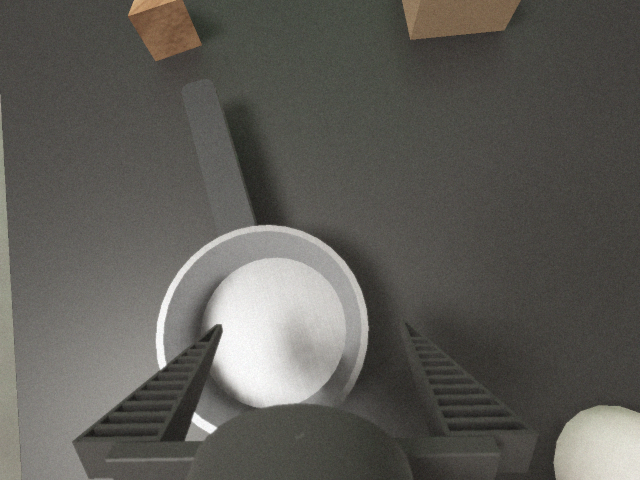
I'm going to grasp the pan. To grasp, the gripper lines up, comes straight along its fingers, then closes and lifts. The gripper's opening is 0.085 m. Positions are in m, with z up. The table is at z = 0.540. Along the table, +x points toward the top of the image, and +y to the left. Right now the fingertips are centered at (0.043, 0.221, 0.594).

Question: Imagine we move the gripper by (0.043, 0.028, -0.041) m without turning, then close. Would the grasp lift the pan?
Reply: No.
